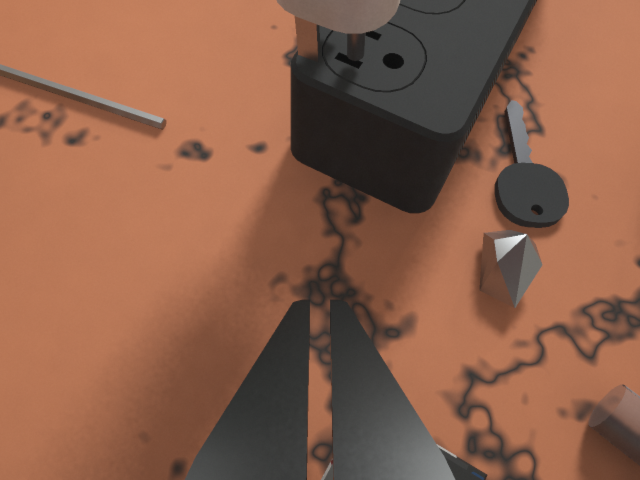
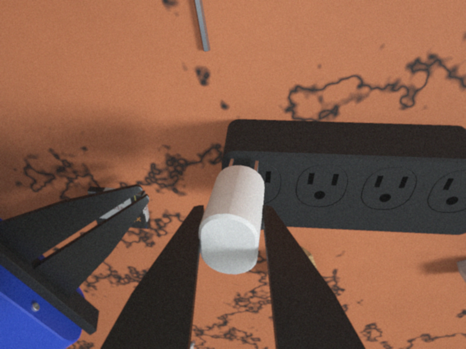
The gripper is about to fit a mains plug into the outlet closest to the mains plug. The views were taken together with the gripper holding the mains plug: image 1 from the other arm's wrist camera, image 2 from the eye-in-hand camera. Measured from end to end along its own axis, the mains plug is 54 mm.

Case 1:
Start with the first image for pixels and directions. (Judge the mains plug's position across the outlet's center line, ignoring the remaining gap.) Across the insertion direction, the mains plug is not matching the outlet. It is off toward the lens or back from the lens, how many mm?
Toward the lens, 2.9 mm.

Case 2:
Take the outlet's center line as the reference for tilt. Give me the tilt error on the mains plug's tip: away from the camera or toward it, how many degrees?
Away from the camera, 4°

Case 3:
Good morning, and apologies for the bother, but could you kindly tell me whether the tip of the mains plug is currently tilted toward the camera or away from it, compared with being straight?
Away

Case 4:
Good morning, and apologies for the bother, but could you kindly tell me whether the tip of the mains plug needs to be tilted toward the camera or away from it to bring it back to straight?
Toward

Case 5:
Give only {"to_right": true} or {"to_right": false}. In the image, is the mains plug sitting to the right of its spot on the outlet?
{"to_right": false}

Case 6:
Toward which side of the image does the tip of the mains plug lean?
Right

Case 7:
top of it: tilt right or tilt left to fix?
right
